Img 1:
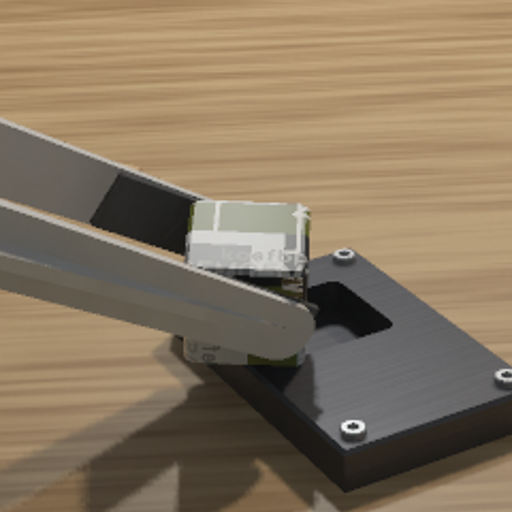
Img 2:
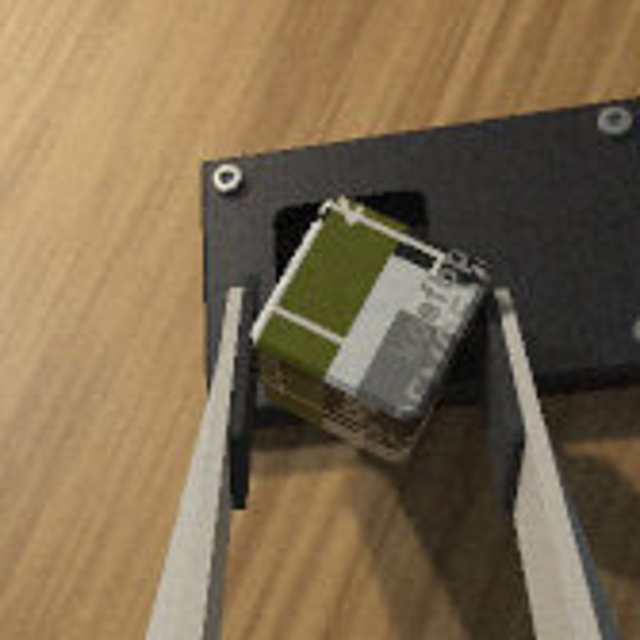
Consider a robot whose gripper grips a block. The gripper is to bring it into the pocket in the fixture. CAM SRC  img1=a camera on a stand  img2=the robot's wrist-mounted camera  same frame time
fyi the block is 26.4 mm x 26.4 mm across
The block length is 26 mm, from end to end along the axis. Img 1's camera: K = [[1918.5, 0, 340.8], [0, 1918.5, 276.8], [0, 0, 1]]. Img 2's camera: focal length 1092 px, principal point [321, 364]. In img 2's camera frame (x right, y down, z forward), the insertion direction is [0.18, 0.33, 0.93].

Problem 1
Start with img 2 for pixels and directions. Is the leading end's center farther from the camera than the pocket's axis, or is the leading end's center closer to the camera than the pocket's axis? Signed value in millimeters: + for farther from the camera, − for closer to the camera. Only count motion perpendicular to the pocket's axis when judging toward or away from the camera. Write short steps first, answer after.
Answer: Img 2: leading end at [364, 362], pocket at [353, 267]
Img 1: leading end at [246, 329], pocket at [316, 317]
Let g be the gap along the axis, d the offset away from img 2's camera, and s the offset to the right in img 2
s ≈ -3.9 mm
In img 2 it looks -15.1 mm out along the axis: 0.44 g + 0.9 d + 0.02 s = -15.1
In img 1 it looks -2.3 mm out along the axis: 0.88 g + 0.34 d - 0.34 s = -2.3
Solving: g = 2.9 mm, d = -18.1 mm
=> -18.1

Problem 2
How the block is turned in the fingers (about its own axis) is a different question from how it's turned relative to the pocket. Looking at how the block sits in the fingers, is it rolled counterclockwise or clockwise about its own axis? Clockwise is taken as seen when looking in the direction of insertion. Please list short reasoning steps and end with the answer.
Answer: Across its leading end, its midline runs from [298, 330] to [432, 395]
Square in the fingers, that would run from [289, 361] to [439, 362]
So it's rolled about 27° clockwise
=> Clockwise

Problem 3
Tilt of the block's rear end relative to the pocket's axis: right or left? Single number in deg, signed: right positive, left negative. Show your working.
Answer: Leading end at [364, 362]
20 mm back along its center line: [370, 318]
If it were straight, that would be at [345, 316]
The difference has a component of 22.2 px right
At about 6.86 px/mm, that's 22.2 / 6.86 = 3.2 mm
Its rear end leans asin(3.2 / 20) = 9° that way, so its leading end points left
=> 9

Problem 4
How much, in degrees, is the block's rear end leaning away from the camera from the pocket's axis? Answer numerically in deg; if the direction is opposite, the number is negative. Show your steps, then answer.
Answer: Leading end at [364, 362]
20 mm back along its center line: [370, 318]
If it were straight, that would be at [345, 316]
The difference has a component of 9.7 px closer to the camera
At about 6.28 px/mm, that's 9.7 / 6.28 = 1.5 mm
Its rear end leans asin(1.5 / 20) = 4° that way, so its leading end points farther from the camera
=> -4

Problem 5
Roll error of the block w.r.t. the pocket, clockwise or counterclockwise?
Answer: Clockwise

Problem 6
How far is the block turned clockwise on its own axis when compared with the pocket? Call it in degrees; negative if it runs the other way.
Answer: 31

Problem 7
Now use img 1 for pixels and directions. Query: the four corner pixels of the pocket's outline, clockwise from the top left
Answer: [235, 308], [336, 279], [398, 326], [293, 358]

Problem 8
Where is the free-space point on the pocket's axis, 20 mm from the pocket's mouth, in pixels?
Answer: [313, 239]

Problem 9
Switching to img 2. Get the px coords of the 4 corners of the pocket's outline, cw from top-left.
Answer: [272, 208], [424, 186], [440, 331], [279, 351]

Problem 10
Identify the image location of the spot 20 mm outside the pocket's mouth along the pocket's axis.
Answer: [333, 214]

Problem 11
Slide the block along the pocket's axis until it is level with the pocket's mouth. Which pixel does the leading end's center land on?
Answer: [367, 368]

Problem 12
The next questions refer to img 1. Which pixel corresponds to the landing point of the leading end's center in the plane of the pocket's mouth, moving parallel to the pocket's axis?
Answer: [247, 340]

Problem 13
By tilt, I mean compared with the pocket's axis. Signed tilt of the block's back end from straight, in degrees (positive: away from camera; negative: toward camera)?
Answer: -10°
